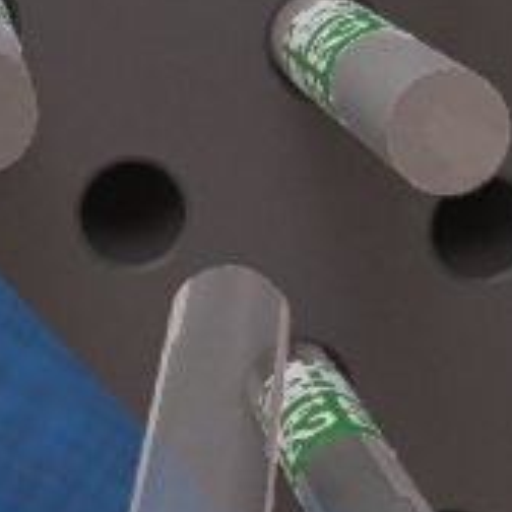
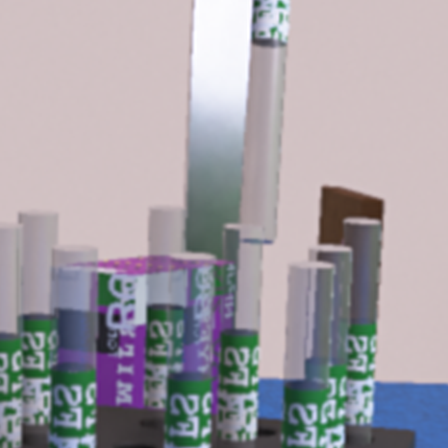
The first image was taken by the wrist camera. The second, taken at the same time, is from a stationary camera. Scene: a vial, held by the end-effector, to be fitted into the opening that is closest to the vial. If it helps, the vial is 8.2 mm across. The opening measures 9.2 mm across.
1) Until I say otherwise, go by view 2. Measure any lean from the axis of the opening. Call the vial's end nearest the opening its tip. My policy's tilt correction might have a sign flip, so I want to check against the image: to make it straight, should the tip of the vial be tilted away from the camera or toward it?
The tip should be tilted away from the camera.
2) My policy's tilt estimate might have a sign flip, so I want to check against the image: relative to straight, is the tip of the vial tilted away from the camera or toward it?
The tip is tilted toward the camera.
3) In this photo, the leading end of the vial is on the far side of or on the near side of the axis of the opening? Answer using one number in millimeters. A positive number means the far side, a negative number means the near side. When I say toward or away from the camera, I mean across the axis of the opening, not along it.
-2.8
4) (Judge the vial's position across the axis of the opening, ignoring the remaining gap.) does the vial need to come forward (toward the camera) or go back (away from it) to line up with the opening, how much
back, 2.8 mm
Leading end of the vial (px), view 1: x=231, y=314
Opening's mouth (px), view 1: x=133, y=215
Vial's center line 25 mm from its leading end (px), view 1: x=203, y=499
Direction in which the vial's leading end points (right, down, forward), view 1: [0.09, -0.49, 0.87]
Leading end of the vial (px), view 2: x=256, y=241
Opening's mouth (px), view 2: x=256, y=430
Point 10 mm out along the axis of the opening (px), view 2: x=258, y=387
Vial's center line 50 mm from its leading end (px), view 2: x=269, y=16
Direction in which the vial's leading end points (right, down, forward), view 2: [-0.05, 0.99, -0.10]
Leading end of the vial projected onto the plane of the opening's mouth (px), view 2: x=249, y=433
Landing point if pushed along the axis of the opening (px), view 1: x=166, y=199
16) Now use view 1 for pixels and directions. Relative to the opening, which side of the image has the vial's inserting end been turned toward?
Right
